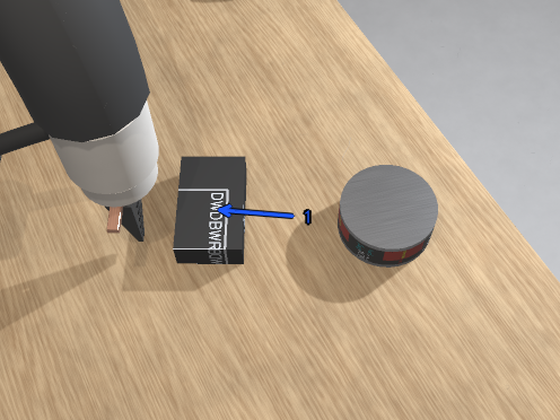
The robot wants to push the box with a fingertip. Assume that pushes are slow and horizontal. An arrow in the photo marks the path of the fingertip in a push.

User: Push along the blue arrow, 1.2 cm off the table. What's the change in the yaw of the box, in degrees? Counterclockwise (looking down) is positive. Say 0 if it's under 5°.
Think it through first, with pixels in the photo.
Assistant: The push goes from (292, 215) to (220, 210).
In the photo, it goes mostly left.
The center of mass is at (211, 209).
The push's line passes through the center of mass.
Pushing left, through the center of mass, slides it with almost no turn.
Answer: 0
